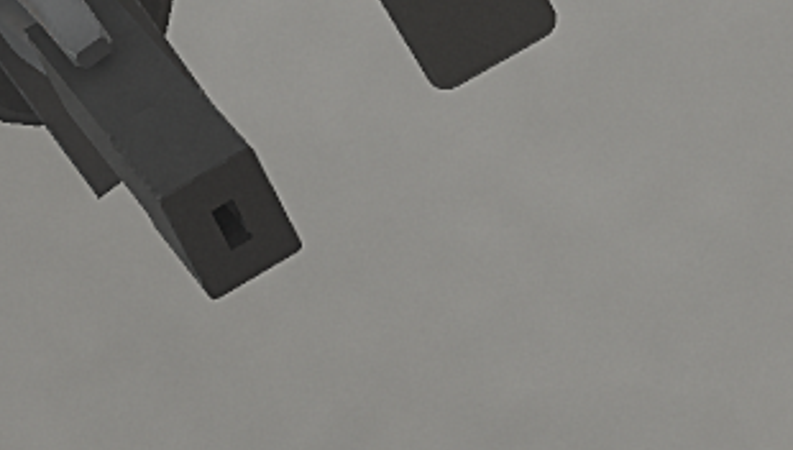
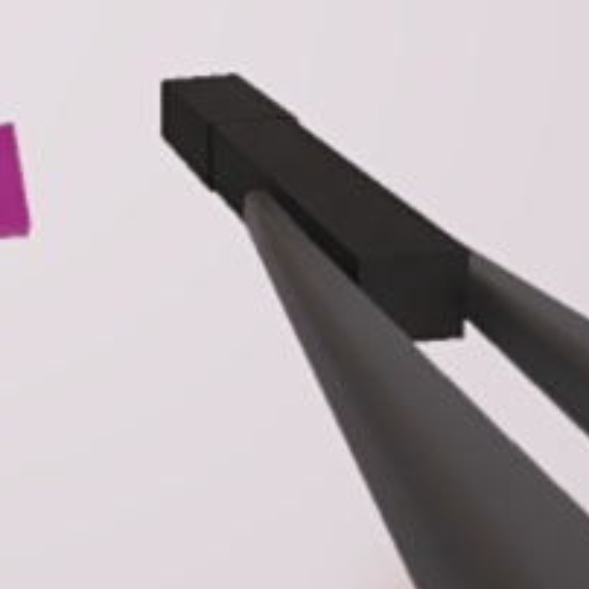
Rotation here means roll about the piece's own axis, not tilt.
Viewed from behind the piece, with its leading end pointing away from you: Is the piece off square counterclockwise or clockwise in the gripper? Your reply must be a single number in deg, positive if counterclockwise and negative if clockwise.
7

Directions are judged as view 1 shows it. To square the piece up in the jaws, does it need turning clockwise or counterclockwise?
Counterclockwise

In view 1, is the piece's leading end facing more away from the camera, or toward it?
Toward

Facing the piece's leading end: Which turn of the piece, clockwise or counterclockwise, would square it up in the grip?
Counterclockwise
